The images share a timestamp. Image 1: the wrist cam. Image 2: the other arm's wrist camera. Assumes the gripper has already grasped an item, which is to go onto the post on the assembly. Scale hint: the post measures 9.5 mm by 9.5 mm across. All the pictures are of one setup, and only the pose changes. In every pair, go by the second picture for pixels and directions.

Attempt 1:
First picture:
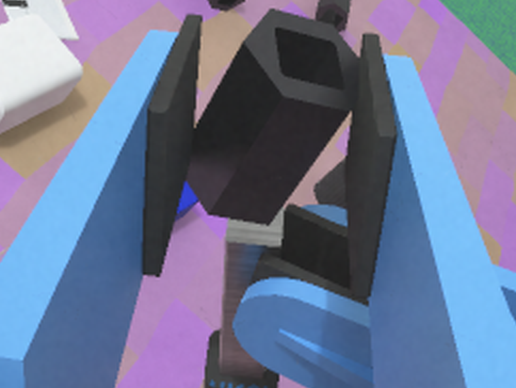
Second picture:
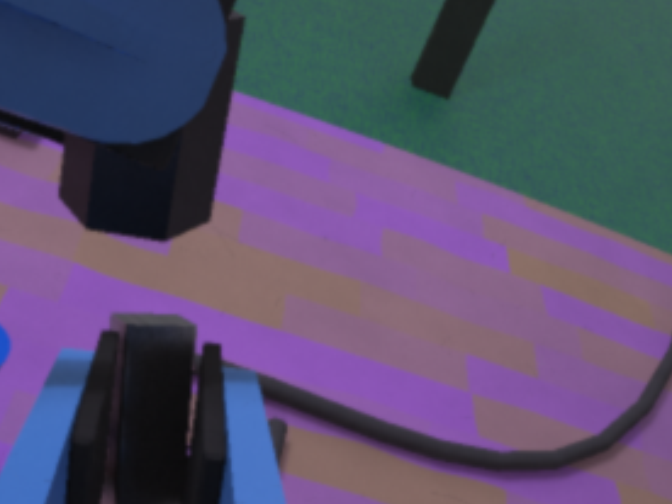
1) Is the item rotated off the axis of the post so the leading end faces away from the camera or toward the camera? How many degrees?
Away, 20°

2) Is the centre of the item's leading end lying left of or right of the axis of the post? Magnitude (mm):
Left, 4 mm

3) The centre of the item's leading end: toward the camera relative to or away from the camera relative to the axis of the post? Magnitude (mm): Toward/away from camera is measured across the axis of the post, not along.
Away, 3 mm
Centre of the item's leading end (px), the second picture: (133, 211)
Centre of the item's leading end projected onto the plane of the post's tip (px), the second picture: (126, 313)

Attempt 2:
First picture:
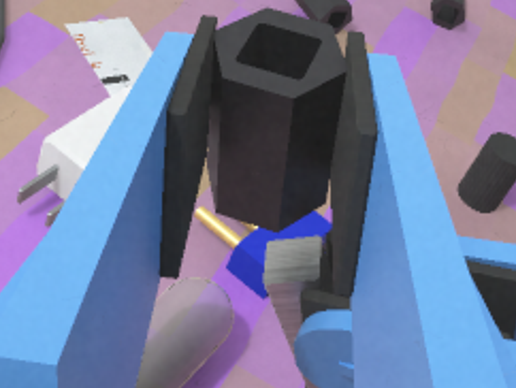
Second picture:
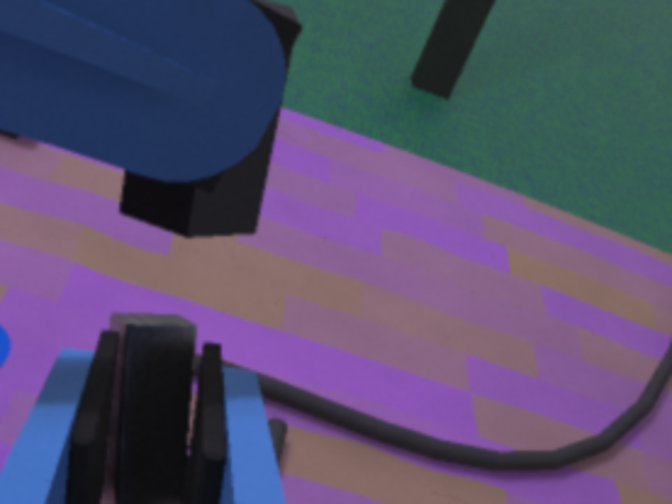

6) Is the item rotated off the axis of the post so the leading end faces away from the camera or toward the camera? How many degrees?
Away, 17°

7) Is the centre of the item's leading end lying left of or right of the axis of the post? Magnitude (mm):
Right, 3 mm

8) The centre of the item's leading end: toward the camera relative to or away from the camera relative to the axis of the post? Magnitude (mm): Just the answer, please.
Away, 2 mm
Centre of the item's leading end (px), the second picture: (187, 210)
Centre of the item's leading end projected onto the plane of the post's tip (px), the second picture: (179, 318)

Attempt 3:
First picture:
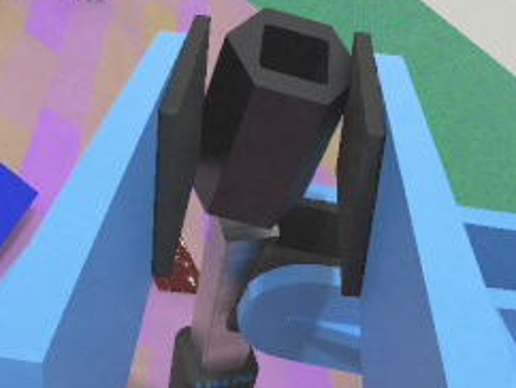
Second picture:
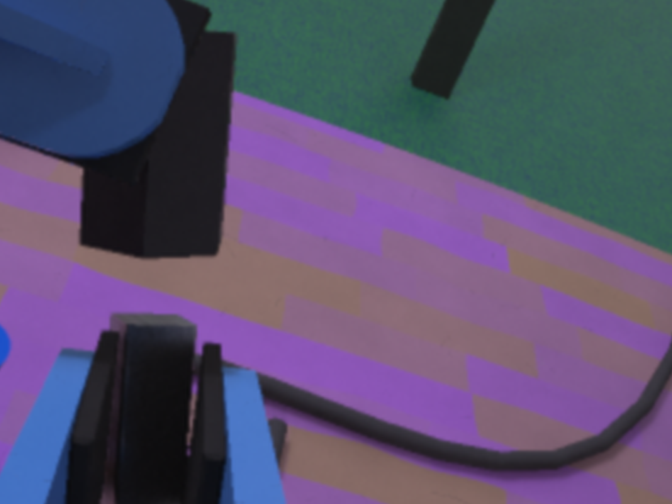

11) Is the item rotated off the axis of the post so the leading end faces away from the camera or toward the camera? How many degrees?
Away, 7°

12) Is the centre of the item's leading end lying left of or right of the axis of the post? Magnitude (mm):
Left, 1 mm

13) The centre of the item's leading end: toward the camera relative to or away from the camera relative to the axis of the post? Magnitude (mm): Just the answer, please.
Away, 2 mm
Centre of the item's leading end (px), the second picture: (152, 243)
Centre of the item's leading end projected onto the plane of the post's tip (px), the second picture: (147, 316)

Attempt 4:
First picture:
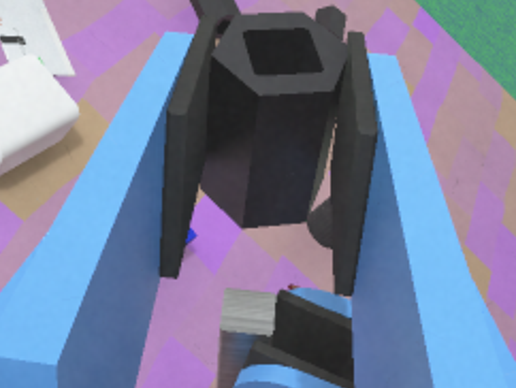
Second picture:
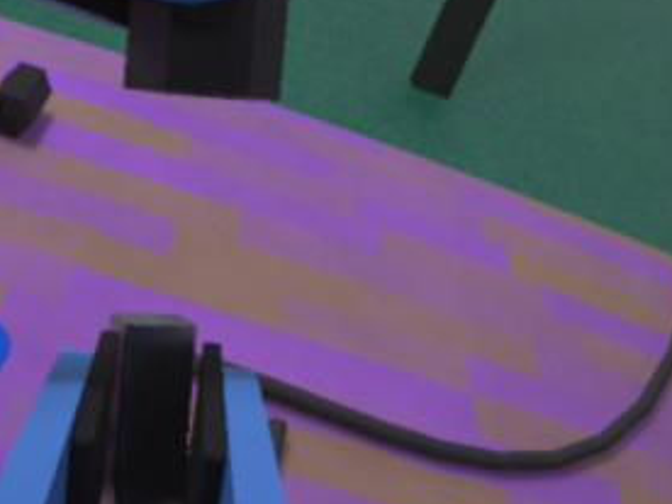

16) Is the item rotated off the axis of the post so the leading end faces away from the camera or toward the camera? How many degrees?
Away, 1°

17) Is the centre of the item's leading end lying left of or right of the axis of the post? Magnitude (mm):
Right, 4 mm

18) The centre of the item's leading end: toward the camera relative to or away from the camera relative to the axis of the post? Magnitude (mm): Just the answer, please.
Away, 1 mm
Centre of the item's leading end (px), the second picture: (201, 95)
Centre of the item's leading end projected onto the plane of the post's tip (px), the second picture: (183, 320)

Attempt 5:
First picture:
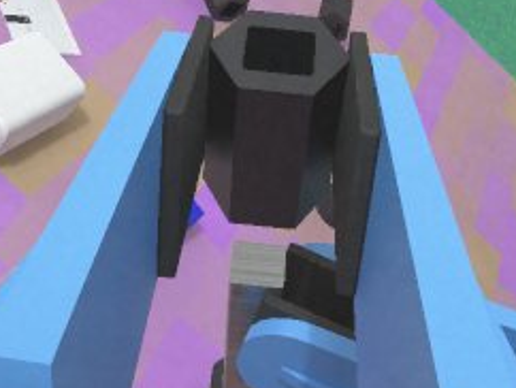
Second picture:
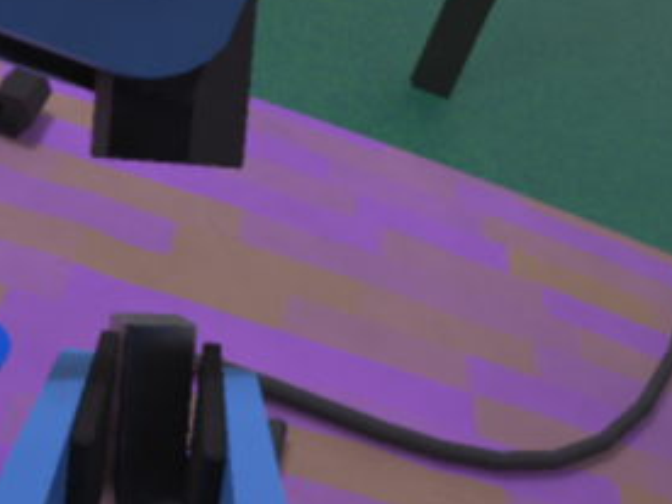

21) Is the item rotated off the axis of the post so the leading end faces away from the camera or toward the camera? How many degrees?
0°

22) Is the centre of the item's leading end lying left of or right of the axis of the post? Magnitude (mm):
0 mm

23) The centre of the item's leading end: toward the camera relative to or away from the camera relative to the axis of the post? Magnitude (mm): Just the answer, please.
0 mm
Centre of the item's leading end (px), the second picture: (165, 162)
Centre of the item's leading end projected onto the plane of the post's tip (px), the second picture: (153, 319)

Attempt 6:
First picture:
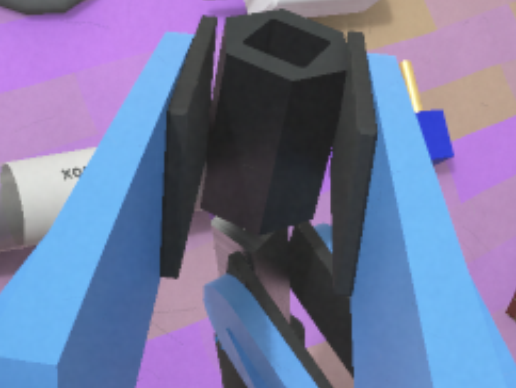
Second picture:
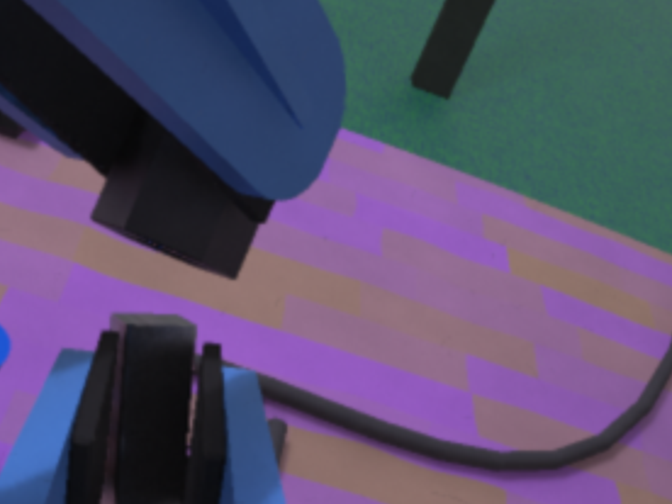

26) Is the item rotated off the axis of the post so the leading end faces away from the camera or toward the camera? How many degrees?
Toward, 8°

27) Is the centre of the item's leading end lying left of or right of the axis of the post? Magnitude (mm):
0 mm

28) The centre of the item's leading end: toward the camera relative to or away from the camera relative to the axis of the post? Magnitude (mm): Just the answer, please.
Toward, 2 mm
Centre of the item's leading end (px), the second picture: (162, 250)
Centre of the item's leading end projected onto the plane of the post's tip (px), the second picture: (156, 321)
